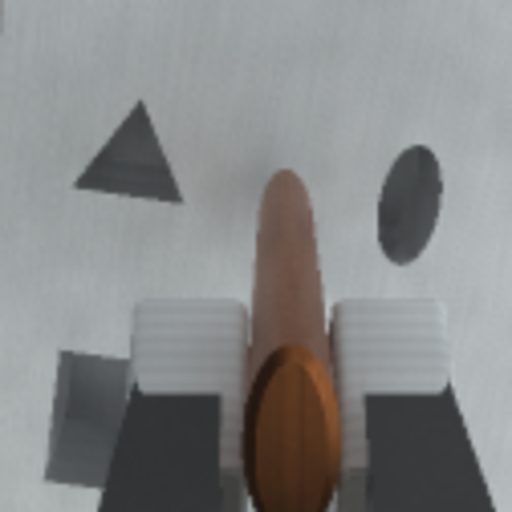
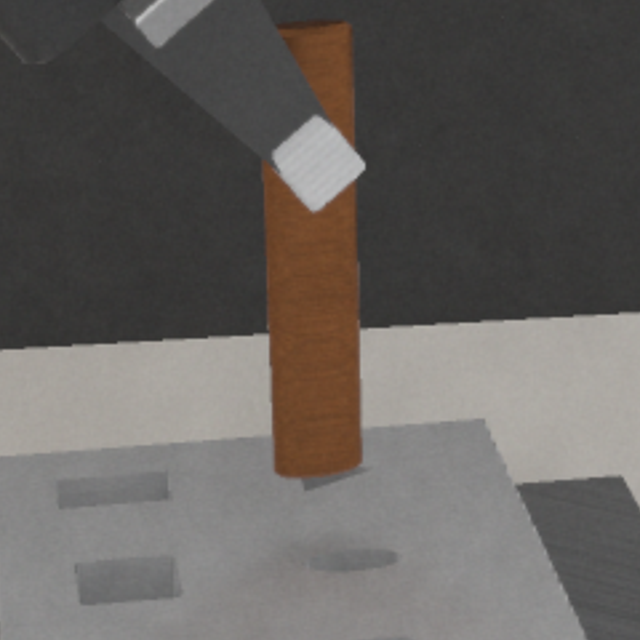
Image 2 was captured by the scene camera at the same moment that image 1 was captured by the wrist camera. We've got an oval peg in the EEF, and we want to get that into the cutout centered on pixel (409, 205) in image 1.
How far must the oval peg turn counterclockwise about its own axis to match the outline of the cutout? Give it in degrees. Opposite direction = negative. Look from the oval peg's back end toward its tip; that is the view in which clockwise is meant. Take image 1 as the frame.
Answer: -9

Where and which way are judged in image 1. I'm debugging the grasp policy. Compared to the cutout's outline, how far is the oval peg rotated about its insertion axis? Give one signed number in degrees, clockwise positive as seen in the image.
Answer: -9°

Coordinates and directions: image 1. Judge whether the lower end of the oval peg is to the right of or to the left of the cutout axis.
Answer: Left

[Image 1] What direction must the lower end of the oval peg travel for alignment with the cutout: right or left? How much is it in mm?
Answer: 19.5 mm right

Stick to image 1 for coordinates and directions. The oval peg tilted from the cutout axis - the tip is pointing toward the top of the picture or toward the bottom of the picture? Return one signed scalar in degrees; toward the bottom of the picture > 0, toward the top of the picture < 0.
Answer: 1

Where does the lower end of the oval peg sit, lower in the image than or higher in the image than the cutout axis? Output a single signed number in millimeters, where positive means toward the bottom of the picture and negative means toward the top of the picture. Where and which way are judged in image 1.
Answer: 0.9

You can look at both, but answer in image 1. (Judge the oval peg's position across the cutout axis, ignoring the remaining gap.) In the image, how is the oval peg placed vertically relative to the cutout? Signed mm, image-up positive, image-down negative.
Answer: -0.9 mm

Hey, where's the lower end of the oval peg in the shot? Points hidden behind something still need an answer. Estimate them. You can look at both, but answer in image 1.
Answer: [285, 227]

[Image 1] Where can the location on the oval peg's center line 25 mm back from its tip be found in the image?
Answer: [286, 267]

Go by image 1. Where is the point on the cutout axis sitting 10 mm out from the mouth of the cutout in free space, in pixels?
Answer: [417, 220]

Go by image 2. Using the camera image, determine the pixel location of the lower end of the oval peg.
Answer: [318, 471]

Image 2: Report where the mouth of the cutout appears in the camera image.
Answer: [353, 560]

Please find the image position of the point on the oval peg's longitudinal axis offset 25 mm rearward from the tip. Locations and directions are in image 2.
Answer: [314, 351]

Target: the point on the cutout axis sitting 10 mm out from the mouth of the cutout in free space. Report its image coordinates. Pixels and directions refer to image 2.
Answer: [351, 513]

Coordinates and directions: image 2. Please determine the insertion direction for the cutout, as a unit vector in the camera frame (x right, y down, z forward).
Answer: [0.01, 0.90, 0.44]

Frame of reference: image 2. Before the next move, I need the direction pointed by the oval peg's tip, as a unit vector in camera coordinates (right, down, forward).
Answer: [0.01, 0.91, 0.42]

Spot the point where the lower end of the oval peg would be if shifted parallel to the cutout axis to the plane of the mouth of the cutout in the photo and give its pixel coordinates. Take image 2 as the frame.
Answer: [320, 521]

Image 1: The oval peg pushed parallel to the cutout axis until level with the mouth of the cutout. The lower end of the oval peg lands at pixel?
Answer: [283, 211]
